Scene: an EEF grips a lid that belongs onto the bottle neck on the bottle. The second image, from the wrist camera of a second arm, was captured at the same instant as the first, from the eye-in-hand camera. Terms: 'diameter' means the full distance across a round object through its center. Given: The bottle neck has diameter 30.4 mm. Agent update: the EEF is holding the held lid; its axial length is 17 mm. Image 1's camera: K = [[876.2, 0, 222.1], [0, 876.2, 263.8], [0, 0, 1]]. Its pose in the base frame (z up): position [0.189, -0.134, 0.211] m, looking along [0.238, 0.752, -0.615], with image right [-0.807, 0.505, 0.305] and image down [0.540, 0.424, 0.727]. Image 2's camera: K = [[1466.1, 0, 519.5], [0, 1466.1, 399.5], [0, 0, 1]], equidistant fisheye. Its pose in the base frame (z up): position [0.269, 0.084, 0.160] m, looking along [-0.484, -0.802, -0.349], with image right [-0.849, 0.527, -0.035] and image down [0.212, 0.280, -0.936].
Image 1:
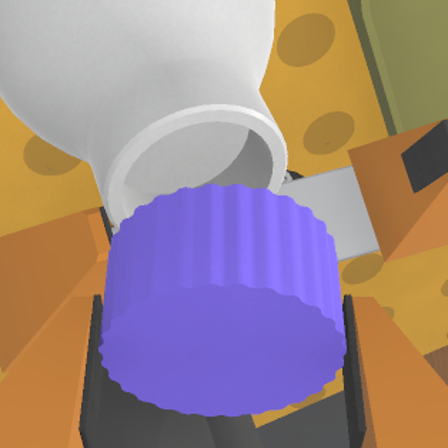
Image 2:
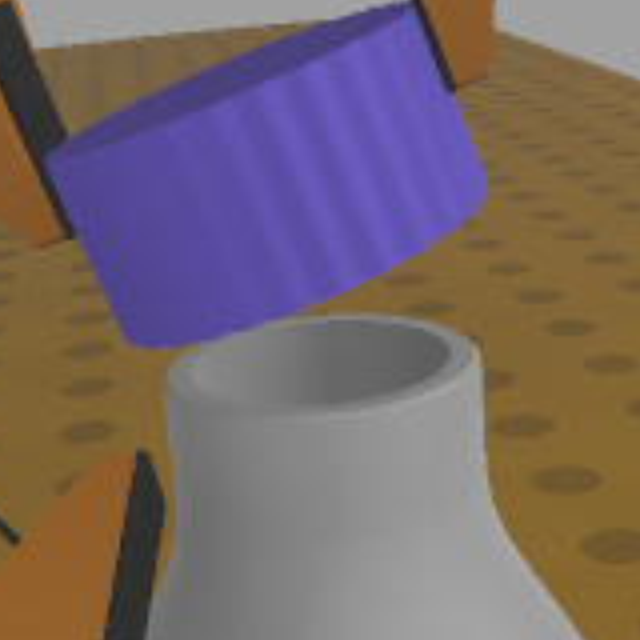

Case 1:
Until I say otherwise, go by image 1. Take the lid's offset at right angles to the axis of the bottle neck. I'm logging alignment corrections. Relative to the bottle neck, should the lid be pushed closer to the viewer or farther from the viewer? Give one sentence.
It should be pushed closer to the viewer.
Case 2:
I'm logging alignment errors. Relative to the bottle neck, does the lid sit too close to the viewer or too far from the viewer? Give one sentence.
It sits too far from the viewer.
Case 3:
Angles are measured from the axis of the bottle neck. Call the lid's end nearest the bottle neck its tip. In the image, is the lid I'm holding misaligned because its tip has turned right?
Yes
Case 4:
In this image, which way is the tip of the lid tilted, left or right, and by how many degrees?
Right, 18 degrees
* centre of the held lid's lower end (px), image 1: [222, 261]
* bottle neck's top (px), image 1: [198, 184]
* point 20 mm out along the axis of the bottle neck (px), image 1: [238, 277]
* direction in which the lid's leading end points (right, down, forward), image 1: [0.00, -0.78, 0.62]
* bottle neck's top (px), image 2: [320, 359]
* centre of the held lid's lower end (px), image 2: [304, 256]
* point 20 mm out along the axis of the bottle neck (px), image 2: [304, 152]
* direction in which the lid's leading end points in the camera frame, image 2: [0.34, 0.87, 0.36]
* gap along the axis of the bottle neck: 11.7 mm
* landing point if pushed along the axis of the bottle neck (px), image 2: [314, 380]
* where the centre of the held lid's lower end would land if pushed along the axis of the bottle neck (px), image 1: [200, 209]
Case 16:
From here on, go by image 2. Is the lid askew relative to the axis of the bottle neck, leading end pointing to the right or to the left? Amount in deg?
right, 18 degrees
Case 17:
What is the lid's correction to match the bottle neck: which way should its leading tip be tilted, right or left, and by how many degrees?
Left, 18 degrees
